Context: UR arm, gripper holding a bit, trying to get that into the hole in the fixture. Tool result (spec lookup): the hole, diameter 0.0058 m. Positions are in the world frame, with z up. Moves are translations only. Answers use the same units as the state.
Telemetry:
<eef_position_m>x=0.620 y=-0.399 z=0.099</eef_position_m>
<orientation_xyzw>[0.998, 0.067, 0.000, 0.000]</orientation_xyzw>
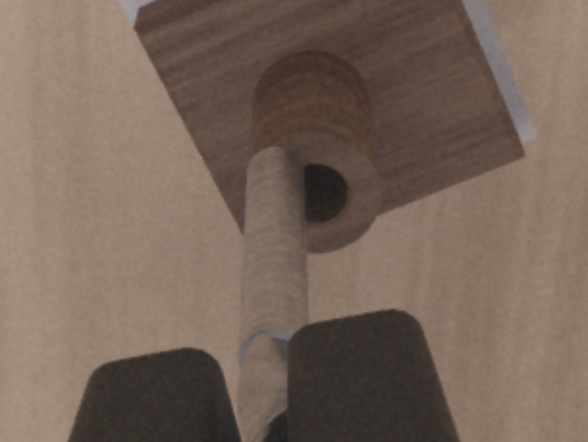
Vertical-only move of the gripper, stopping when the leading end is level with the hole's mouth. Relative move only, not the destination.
x=0.000 y=0.000 z=0.000
